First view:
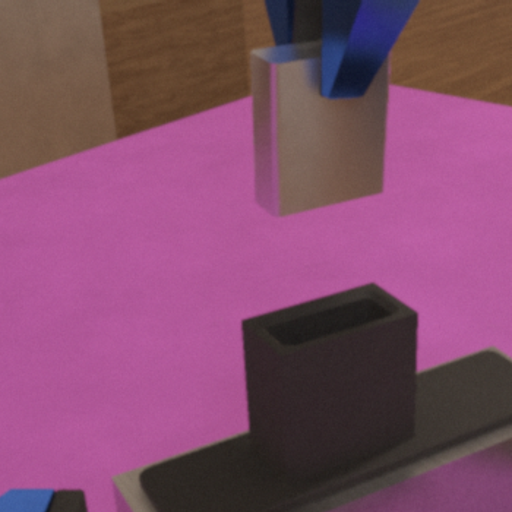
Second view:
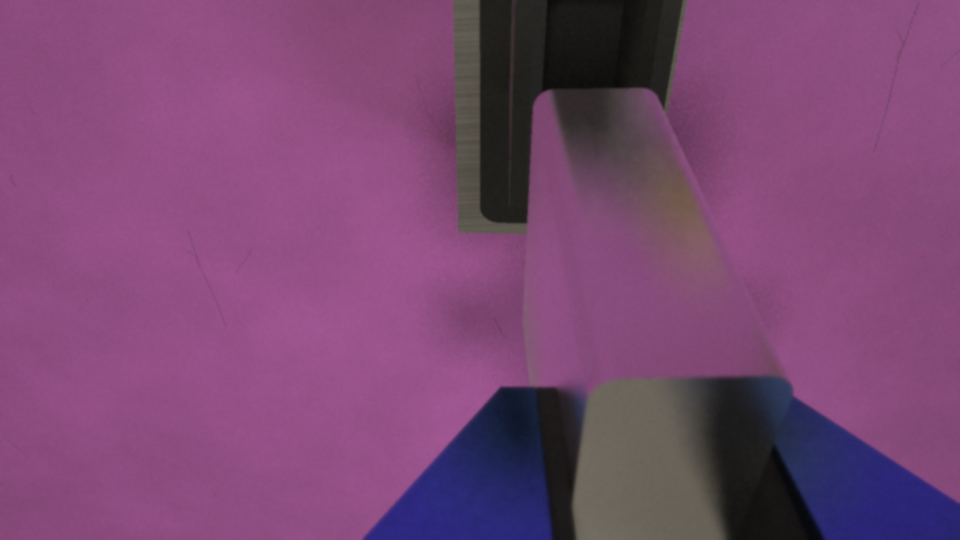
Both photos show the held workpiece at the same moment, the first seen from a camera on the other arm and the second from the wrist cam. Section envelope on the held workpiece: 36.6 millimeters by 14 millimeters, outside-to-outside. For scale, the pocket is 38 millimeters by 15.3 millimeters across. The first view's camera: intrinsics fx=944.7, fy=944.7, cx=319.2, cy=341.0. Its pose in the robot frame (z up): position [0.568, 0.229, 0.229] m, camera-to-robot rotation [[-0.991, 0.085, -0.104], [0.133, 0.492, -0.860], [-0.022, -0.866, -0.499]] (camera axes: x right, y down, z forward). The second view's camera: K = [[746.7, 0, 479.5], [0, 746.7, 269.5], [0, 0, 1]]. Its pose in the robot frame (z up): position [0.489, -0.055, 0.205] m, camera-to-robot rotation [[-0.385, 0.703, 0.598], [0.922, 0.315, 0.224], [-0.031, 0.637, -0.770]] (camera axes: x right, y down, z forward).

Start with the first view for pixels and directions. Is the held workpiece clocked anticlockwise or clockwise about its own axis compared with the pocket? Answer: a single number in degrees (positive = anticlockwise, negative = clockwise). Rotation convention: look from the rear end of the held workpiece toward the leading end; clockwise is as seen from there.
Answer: 0
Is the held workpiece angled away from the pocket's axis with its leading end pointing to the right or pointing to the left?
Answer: Left
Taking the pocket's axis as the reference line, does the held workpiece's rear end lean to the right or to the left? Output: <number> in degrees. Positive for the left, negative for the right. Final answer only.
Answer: -2
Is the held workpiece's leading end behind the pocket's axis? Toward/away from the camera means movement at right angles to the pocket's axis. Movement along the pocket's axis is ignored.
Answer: Yes
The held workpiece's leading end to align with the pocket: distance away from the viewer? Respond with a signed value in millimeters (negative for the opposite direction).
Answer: -3.3
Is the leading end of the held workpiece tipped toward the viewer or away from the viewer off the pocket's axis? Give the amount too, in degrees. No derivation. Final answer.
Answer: Away, 3°
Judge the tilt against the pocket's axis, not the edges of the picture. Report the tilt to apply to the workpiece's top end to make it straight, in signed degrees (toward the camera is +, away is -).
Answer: -3°
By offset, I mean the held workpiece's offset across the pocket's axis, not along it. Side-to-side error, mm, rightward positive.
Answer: -2.1 mm
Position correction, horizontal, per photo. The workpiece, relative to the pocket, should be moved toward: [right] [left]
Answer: Right
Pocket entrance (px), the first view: (329, 316)
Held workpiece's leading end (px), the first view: (320, 195)
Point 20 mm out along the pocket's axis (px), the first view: (328, 256)
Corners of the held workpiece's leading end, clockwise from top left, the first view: (252, 199), (361, 175), (387, 191), (275, 218)
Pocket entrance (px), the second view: (589, 88)
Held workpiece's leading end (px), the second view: (583, 225)
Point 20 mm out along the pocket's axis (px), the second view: (601, 151)
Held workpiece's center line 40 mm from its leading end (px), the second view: (649, 509)
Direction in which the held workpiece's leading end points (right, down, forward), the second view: [-0.03, -0.64, 0.77]
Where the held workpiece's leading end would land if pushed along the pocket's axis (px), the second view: (565, 88)
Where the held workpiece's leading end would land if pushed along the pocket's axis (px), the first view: (323, 311)
